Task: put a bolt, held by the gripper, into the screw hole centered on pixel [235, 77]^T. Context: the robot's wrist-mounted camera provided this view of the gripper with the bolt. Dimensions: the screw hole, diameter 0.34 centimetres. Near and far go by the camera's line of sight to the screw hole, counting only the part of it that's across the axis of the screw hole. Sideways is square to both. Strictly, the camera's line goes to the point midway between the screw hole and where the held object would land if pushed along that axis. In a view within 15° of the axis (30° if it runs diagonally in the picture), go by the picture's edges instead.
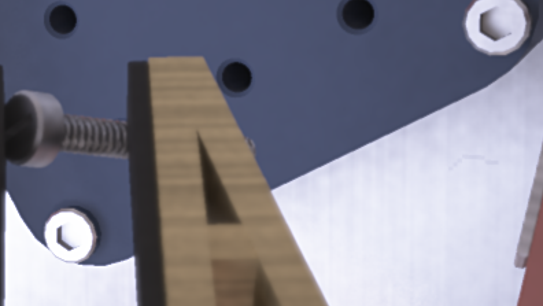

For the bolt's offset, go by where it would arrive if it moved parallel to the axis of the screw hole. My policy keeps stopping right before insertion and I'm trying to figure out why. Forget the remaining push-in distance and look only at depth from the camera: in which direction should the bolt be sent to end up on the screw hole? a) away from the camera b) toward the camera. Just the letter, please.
a

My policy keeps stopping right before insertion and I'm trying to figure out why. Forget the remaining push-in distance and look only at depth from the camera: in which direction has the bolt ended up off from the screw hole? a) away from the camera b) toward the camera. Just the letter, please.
b

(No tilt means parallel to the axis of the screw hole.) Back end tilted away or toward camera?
away

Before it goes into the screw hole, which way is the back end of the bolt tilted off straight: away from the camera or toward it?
The back end is tilted 21° away from the camera.

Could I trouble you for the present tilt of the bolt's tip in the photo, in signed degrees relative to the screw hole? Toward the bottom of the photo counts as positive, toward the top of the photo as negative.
+27°

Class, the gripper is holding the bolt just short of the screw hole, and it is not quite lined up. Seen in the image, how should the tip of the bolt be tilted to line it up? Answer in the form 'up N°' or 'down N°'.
up 27°

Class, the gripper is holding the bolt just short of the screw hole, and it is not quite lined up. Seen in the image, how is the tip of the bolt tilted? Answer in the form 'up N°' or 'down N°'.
down 27°
